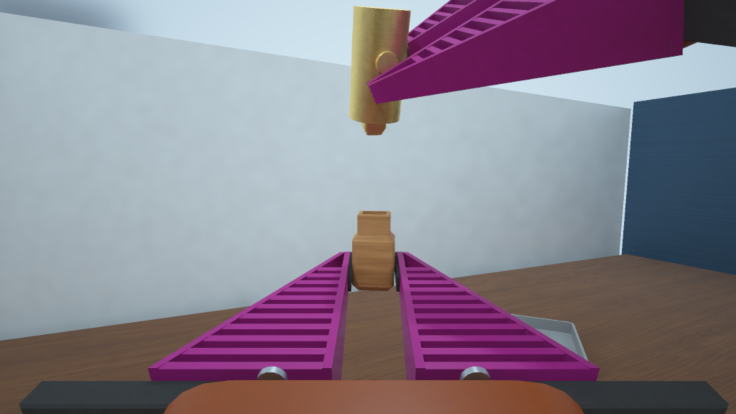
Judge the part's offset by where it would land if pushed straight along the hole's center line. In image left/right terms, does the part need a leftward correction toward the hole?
No

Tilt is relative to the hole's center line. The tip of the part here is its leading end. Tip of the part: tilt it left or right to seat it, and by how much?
Right by 3.4°

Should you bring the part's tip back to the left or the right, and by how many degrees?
The right, 3.4°

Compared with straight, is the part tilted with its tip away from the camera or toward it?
It's tilted with its tip away from the camera.

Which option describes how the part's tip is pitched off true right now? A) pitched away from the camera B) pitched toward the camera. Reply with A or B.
A

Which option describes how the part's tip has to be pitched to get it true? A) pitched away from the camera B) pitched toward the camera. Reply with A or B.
B

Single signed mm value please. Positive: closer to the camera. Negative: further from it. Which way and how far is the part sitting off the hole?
-2.6
